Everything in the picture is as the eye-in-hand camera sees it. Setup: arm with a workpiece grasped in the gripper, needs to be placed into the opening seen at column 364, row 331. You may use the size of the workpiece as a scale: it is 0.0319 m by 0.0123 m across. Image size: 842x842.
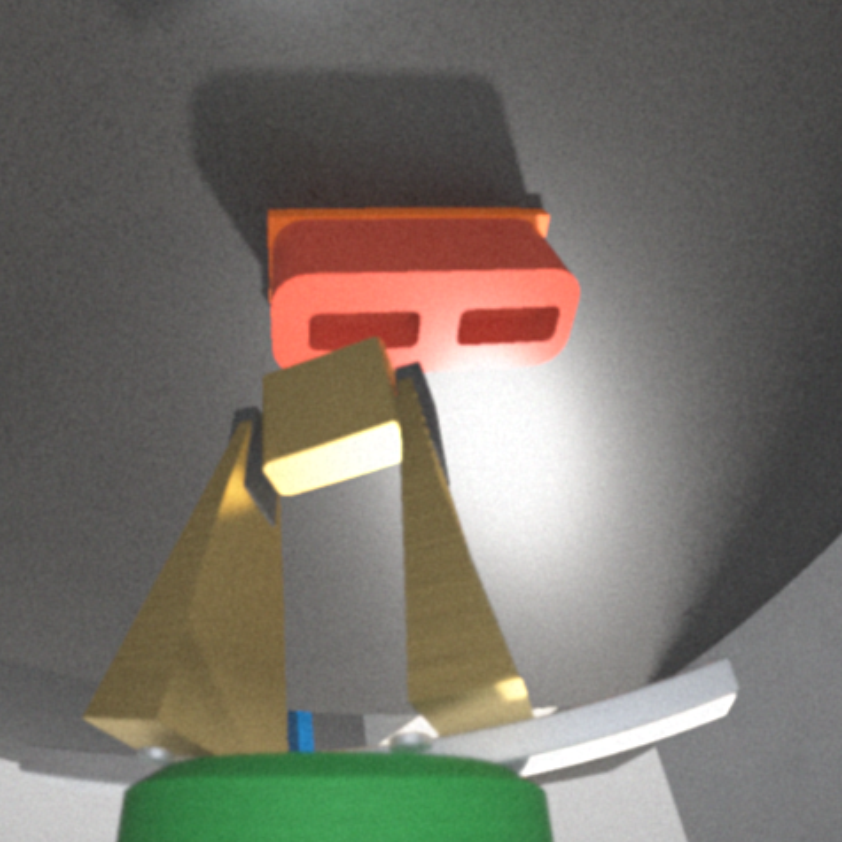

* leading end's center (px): [327, 372]
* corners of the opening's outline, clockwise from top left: [308, 313], [422, 310], [417, 348], [308, 351]
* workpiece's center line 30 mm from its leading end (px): [339, 460]
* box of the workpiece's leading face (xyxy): [258, 333, 394, 408]

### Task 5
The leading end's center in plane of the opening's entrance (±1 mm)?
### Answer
no
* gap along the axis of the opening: 28.8 mm
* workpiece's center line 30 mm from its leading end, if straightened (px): [337, 461]
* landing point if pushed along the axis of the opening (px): [320, 308]

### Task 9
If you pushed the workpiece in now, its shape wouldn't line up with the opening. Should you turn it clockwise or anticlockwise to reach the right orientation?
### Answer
Turn it clockwise.

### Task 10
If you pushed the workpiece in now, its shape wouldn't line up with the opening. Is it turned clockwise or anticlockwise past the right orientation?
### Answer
It's turned anticlockwise past it.

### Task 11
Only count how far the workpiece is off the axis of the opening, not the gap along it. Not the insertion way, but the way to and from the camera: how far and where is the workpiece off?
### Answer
10.7 mm too close to the camera

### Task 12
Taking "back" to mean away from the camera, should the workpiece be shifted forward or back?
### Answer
back
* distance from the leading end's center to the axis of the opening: 16.0 mm
